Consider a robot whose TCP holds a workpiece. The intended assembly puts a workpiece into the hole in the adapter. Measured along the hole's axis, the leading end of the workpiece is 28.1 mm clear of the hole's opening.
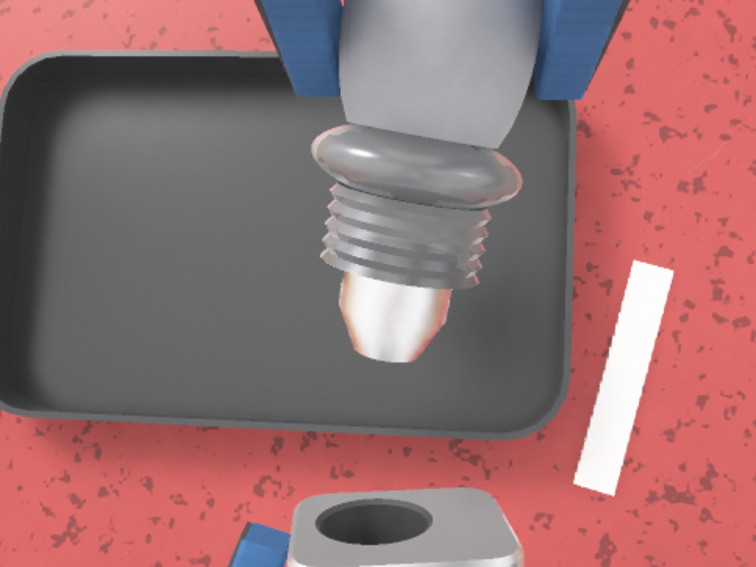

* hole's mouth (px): x=374, y=520
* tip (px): x=385, y=351
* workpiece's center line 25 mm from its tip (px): x=411, y=200
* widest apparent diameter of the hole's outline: 108 px
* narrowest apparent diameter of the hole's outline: 42 px
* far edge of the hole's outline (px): x=374, y=500
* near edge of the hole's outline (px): x=374, y=542
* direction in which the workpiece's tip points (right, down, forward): [-0.17, 0.96, 0.23]
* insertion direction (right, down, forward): [0.00, 0.99, 0.12]
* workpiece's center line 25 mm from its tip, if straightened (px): x=384, y=197
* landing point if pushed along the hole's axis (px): x=387, y=515

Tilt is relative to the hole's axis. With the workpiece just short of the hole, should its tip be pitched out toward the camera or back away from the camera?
Out toward the camera

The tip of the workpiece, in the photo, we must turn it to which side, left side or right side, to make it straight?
right

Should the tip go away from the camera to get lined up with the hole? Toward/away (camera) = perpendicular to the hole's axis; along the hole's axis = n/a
no

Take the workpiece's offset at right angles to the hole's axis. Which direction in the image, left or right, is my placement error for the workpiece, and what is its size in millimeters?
Right, 2.2 mm

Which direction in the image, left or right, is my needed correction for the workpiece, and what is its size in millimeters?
Left, 2.2 mm
